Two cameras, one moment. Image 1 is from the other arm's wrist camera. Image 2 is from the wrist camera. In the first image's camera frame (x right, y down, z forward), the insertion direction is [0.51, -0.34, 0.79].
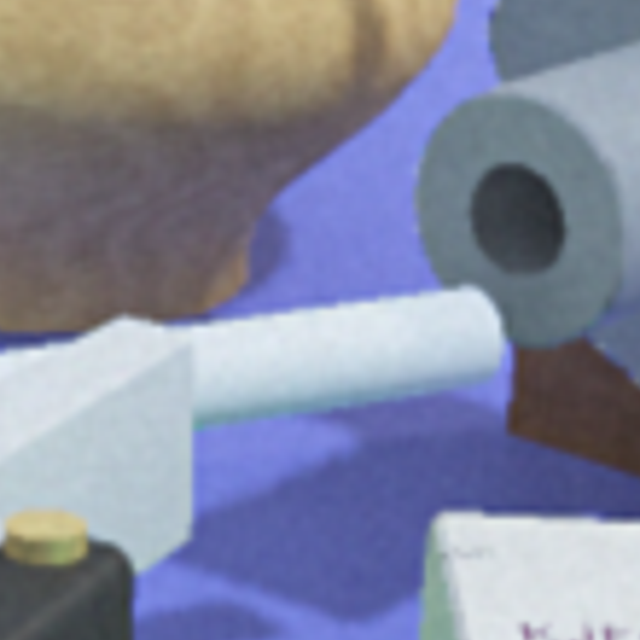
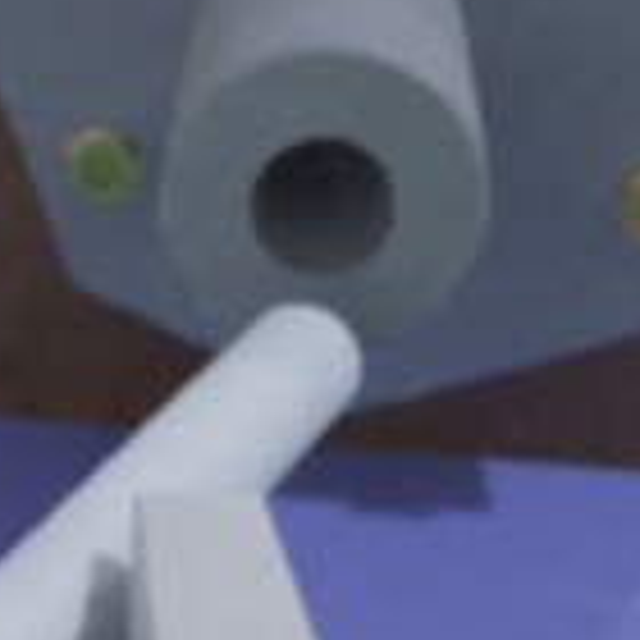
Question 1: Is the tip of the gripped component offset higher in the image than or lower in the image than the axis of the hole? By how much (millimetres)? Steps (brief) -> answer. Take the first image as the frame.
Tip at (473, 336), hole at (517, 220)
Gap along the axis ≈ 4.0 mm
Pushed straight in, it lands at (504, 324)
Its miss has a component of 92.5 px toward the bottom of the picture
Scale that way ≈ 13.98 px/mm
Offset = 92.5 / 13.98 = 6.6 mm
Answer: Lower, 6.6 mm

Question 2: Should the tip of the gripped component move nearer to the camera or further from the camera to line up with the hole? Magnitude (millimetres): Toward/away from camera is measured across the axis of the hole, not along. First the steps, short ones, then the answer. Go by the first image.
The first image: tip at (473, 336), hole at (517, 220)
The second image: tip at (302, 362), hole at (322, 207)
Let g be the gap along the axis, d the offset away from the first image's camera, and s the offset downward in the first image
s ≈ 6.6 mm
In the first image it looks 5.9 mm out along the axis: 0.6 g + 0.8 d - 0.02 s = 5.9
In the second image it looks -0.9 mm across the axis (right is positive): -0.89 d + 0.46 s = -0.9
Solving: g = 4.2 mm, d = 4.4 mm
Answer: Nearer, 4.4 mm

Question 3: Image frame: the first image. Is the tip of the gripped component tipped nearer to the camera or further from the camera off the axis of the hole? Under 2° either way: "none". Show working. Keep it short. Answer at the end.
If it were straight, the gripped component would be seen about 38° from end-on
It's seen about 54° from end-on
Its rear end leans 54 - 38 = 16° further from the camera, so its tip points nearer to the camera
Answer: Nearer
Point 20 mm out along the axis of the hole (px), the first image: (352, 280)
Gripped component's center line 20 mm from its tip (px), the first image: (241, 371)
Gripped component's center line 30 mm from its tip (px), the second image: (88, 582)
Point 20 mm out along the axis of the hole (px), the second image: (318, 344)
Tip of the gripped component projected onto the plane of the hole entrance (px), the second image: (303, 335)
